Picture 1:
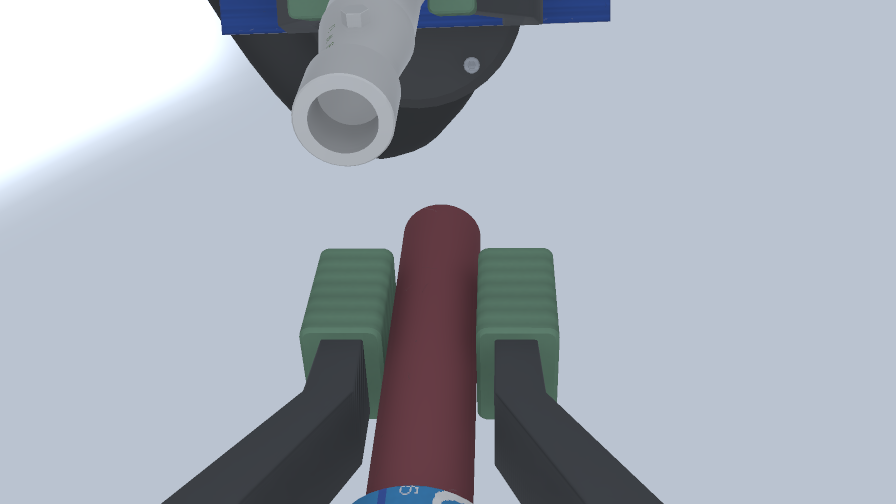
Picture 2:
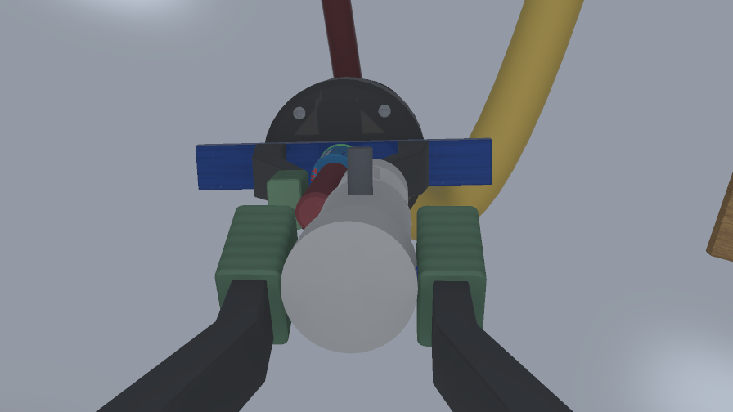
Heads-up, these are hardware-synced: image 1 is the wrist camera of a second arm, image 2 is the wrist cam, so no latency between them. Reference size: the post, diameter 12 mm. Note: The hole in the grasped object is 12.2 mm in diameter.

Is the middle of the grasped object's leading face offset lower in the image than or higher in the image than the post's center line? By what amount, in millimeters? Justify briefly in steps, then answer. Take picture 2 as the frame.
Leading end at x=373, y=192, post at x=315, y=213
Gap along the axis ≈ 20.0 mm
Pushed straight on, it lands at x=376, y=179
Its miss has a component of 34.6 px toward the top of the picture
Scale that way ≈ 3.49 px/mm
Offset = 34.6 / 3.49 = 9.9 mm
Answer: higher, 9.9 mm

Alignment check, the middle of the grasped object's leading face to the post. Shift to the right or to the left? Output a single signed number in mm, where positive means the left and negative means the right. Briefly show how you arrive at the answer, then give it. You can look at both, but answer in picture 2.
Leading end at x=373, y=192, post at x=315, y=213
Gap along the axis ≈ 20.0 mm
Pushed straight on, it lands at x=376, y=179
Its miss has a component of 61.1 px to the right
Scale that way ≈ 3.55 px/mm
Offset = 61.1 / 3.55 = 17.2 mm
Answer: 17.2

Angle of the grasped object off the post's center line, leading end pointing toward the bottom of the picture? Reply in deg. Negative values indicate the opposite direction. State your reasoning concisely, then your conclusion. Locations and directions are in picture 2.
Leading end at x=373, y=192
50 mm back along its center line: x=361, y=238
If it were straight, that would be at x=362, y=240
The difference has a component of 2.5 px toward the top of the picture
At about 5.03 px/mm, that's 2.5 / 5.03 = 0.5 mm
Its rear end leans asin(0.5 / 50) = 1° that way, so its leading end points toward the bottom of the picture
Answer: 1

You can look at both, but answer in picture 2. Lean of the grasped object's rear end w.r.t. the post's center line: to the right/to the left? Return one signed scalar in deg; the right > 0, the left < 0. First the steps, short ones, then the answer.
Leading end at x=373, y=192
50 mm back along its center line: x=361, y=238
If it were straight, that would be at x=362, y=240
The difference has a component of 0.3 px to the left
At about 5.17 px/mm, that's 0.3 / 5.17 = 0.1 mm
Its rear end leans asin(0.1 / 50) = 0° that way
Answer: 0

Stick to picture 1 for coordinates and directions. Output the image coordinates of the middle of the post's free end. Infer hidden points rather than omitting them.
x=442, y=232

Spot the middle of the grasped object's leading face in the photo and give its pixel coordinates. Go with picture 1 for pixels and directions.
x=342, y=121

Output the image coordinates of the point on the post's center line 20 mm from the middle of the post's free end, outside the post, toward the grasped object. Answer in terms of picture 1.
x=447, y=169

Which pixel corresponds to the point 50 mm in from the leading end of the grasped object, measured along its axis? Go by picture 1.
x=374, y=12

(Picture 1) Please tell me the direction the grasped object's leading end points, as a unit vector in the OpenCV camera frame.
[-0.04, 0.57, -0.82]

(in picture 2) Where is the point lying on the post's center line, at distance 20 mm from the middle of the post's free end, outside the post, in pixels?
x=306, y=230

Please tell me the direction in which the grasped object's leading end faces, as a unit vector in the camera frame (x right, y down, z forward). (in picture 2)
[0.05, -0.19, 0.98]

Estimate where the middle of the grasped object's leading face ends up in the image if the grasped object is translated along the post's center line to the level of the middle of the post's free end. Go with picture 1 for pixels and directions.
x=325, y=181

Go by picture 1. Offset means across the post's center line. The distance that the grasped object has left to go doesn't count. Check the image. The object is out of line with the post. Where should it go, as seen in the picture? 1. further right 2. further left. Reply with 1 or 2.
1

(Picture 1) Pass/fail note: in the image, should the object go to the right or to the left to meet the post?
To the right
